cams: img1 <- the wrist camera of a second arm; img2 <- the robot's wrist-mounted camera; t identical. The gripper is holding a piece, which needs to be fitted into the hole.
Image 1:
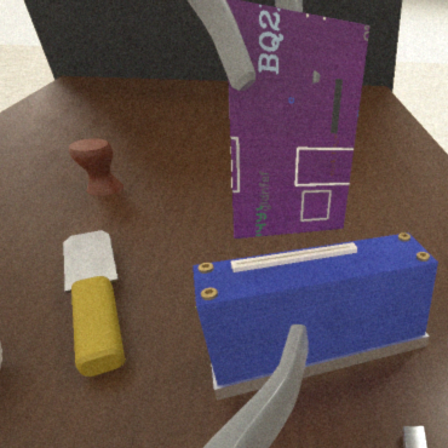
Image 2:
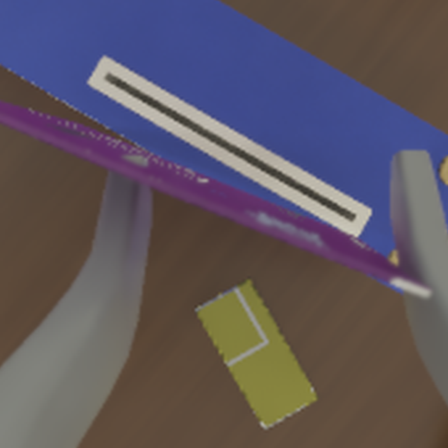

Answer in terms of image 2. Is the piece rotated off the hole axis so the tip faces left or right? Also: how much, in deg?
right, 6°

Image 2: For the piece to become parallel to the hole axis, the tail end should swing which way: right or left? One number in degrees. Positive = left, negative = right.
-6

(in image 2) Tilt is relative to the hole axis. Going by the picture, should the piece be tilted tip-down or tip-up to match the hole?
tip-up

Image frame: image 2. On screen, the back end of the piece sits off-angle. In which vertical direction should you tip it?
Down

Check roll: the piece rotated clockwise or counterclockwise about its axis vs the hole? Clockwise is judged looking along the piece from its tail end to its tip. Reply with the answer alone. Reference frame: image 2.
counterclockwise

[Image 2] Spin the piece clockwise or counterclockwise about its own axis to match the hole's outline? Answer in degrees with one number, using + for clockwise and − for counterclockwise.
8

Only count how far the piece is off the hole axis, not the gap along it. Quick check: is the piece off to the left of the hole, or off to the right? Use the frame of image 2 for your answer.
It's off to the left.

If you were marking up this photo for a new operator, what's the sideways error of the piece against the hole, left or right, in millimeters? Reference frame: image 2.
Left, 3.5 mm

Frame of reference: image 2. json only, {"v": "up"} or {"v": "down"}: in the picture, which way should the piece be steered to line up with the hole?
{"v": "up"}

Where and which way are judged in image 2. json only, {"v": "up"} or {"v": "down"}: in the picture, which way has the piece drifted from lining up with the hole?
{"v": "down"}

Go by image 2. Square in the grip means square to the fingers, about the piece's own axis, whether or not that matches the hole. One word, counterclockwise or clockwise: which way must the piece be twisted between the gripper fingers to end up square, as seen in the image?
counterclockwise

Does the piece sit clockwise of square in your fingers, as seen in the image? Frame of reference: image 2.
Yes
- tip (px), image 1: (292, 233)
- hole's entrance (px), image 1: (296, 254)
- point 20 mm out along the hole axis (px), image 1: (294, 215)
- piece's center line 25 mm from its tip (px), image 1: (295, 181)
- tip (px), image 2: (215, 182)
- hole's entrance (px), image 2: (231, 148)
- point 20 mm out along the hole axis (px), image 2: (239, 151)
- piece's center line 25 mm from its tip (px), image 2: (206, 183)
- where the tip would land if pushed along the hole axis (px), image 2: (213, 179)
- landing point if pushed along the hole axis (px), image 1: (293, 247)

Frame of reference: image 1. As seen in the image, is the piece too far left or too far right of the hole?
Too far left

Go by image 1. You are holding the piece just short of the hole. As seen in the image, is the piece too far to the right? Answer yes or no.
No

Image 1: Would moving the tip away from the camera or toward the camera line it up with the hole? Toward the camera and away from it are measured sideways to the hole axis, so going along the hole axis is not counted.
toward

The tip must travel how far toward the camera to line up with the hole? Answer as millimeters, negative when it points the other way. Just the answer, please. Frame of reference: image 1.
6.8
